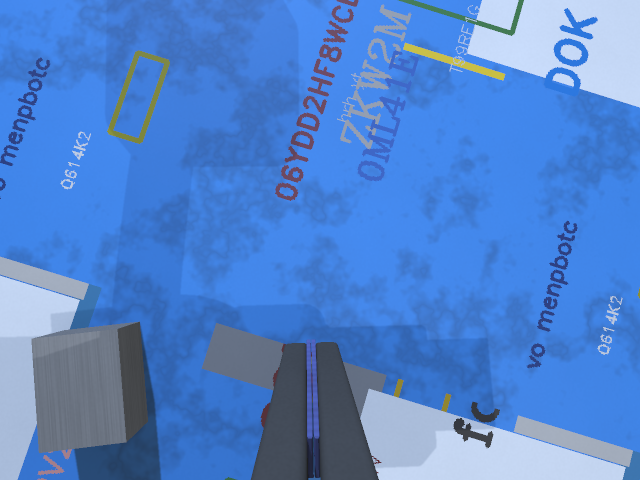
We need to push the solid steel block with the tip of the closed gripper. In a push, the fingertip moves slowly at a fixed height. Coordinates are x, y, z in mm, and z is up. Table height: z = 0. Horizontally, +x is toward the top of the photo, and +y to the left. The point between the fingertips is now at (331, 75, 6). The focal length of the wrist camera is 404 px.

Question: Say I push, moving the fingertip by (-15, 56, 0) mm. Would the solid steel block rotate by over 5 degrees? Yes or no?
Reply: Yes

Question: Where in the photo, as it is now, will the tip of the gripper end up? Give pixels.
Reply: (110, 412)

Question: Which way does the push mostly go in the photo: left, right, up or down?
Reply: left

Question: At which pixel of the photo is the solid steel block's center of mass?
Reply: (93, 382)
